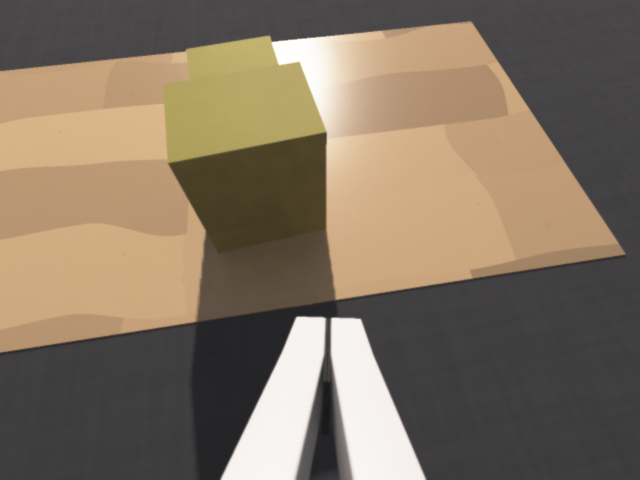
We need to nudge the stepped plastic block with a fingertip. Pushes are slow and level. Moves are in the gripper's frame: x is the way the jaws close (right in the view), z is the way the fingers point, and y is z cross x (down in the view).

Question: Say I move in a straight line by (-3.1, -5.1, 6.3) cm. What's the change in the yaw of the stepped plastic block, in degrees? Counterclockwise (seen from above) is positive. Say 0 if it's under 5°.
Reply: 0

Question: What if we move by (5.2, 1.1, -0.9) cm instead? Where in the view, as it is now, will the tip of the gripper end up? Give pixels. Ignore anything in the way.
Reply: (513, 400)

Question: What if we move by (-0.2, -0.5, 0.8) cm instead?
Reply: (323, 311)

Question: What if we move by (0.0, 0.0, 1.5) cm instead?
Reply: (328, 314)

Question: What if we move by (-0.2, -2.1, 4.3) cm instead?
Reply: (324, 228)

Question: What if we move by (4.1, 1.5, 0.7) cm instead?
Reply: (451, 370)

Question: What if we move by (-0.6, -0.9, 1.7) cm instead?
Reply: (312, 288)
